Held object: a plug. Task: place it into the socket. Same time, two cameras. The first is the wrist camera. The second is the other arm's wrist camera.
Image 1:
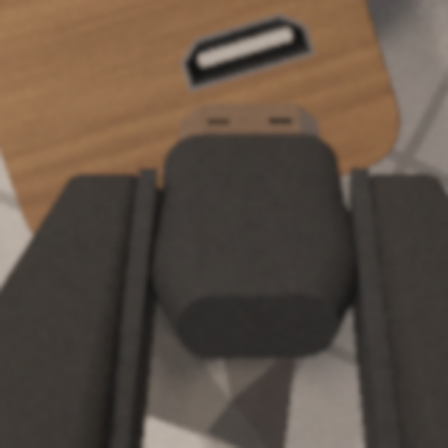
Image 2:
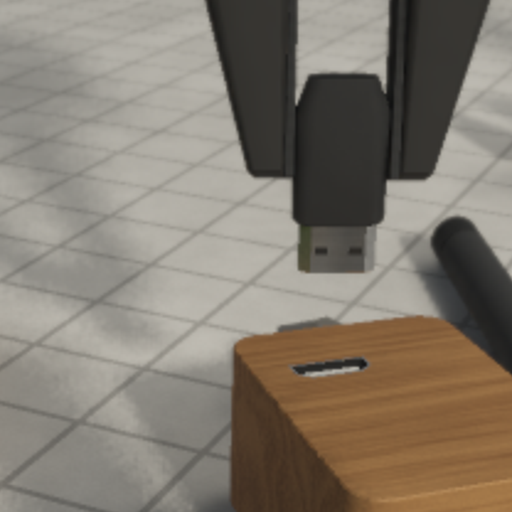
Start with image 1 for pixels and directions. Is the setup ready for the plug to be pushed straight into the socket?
No. Swing the plug's back end 3.4° toward the camera, pivoting on its tip. Turn it 17.3° counterclockwise, as seen from its back end. Shift the plug 1 mm toward the camera. Then guide it straight in.
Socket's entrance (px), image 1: (245, 49)
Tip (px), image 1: (248, 123)
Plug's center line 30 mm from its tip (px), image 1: (256, 296)
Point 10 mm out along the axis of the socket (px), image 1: (245, 80)
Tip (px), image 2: (335, 270)
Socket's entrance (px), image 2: (332, 367)
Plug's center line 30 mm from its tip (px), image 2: (342, 99)
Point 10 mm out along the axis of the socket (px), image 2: (335, 318)
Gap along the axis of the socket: 19 mm
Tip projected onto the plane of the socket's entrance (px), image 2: (329, 364)
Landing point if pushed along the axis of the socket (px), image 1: (248, 59)
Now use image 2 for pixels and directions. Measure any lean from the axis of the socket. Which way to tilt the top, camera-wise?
Toward the camera.
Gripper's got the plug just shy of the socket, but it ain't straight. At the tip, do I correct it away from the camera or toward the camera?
Away
